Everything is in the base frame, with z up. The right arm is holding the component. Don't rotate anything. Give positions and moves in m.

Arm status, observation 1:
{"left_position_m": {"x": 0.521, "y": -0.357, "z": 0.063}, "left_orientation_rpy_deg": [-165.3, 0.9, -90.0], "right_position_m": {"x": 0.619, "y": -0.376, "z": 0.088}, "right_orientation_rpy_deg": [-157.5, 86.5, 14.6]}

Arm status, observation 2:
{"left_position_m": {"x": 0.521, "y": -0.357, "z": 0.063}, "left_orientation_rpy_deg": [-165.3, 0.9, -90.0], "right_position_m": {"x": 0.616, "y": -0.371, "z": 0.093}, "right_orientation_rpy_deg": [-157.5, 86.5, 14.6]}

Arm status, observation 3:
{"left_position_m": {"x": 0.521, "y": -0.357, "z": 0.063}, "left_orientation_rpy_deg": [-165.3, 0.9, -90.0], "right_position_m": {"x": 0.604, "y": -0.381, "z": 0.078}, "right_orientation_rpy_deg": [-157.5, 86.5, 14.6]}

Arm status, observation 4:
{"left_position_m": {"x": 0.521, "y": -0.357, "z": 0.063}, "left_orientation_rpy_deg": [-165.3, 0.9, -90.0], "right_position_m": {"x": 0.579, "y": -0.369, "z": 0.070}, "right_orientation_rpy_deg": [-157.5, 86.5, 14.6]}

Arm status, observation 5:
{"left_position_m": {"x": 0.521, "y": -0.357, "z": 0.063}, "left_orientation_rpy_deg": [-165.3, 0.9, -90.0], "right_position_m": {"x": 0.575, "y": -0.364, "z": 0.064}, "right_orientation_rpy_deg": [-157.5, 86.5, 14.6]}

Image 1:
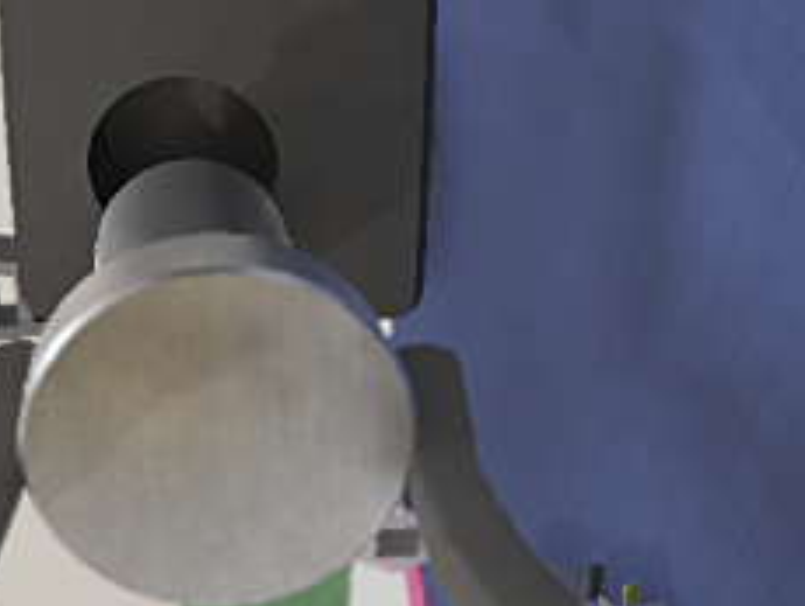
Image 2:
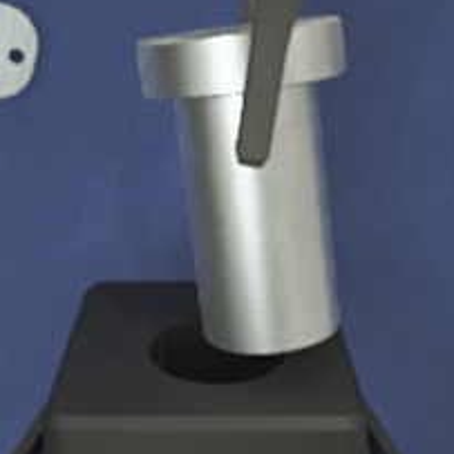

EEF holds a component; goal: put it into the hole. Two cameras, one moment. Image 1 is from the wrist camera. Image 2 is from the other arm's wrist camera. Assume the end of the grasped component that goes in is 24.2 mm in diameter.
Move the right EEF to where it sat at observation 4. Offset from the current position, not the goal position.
{"x": 0.004, "y": -0.005, "z": 0.006}
